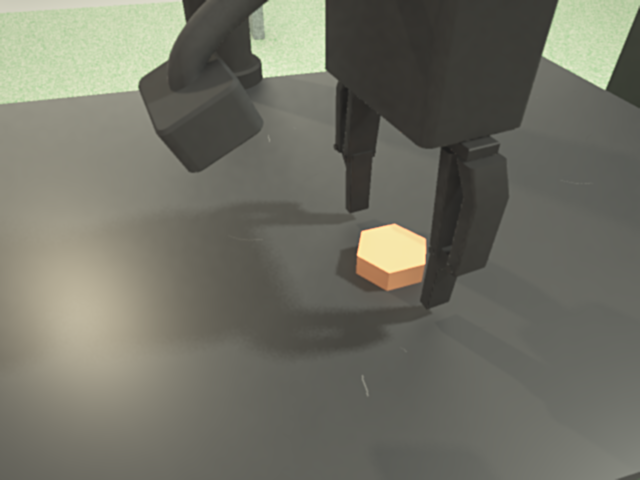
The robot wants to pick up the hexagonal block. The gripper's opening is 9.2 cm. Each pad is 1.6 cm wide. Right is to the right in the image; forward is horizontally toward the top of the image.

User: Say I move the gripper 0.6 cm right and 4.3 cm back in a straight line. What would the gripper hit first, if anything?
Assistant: The hexagonal block
